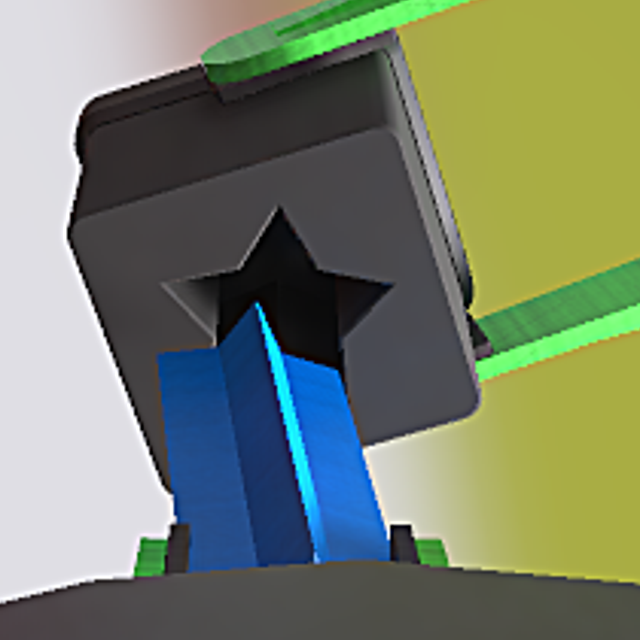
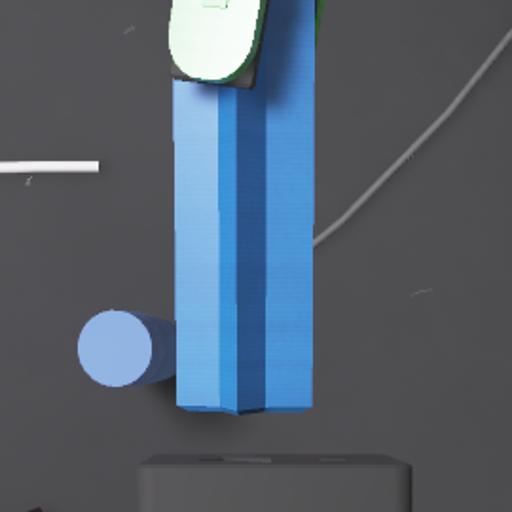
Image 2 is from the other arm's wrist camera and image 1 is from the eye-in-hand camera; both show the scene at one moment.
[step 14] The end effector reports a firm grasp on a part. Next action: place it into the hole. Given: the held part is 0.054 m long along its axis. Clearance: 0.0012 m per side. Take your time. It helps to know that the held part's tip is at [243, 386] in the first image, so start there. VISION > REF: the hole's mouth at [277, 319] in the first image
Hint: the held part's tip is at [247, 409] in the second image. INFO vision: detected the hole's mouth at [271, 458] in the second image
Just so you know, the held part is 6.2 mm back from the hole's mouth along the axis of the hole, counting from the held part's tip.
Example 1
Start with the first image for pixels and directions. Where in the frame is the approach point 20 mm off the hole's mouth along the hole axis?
[278, 405]
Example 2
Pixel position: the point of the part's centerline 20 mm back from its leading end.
[260, 474]
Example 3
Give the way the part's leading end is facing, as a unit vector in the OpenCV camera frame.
[-0.09, -0.39, 0.92]
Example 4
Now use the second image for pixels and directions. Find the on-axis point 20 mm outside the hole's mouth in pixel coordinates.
[272, 298]
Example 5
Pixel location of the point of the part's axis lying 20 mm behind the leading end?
[246, 251]
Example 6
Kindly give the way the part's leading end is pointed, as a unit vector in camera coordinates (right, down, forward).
[0.00, 0.98, 0.18]
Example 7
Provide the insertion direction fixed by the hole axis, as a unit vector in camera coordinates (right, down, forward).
[0.00, 1.00, 0.09]
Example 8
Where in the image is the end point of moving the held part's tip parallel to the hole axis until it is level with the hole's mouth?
[247, 457]
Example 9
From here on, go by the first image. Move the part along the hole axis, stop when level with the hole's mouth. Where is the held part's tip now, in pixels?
[243, 360]
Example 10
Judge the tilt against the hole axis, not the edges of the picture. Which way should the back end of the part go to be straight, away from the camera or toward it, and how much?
Away from the camera, 2 degrees.
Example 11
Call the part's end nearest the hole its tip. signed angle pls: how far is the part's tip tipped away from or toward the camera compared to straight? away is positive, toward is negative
+2°
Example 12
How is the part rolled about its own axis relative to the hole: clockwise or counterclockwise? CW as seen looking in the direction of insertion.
clockwise
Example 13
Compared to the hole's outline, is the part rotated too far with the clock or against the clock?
with
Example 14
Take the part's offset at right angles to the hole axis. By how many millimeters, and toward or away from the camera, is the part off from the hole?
4.4 mm away from the camera.
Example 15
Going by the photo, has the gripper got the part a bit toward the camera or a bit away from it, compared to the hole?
A bit away from the camera, 4.4 mm.
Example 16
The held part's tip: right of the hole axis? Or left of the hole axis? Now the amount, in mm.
3.3 mm left
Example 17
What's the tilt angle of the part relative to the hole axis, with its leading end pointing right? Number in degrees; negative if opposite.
-5
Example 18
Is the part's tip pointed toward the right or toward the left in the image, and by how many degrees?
Toward the left, 5°
